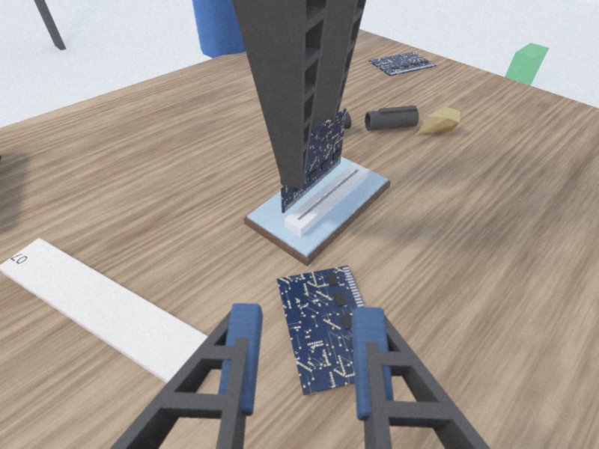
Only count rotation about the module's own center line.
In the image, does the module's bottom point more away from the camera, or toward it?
Away

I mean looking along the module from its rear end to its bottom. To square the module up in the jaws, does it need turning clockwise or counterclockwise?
Counterclockwise

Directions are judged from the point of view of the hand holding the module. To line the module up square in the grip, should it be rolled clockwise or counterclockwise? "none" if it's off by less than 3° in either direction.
Counterclockwise

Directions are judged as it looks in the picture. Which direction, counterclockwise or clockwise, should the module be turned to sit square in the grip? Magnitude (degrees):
15° counterclockwise
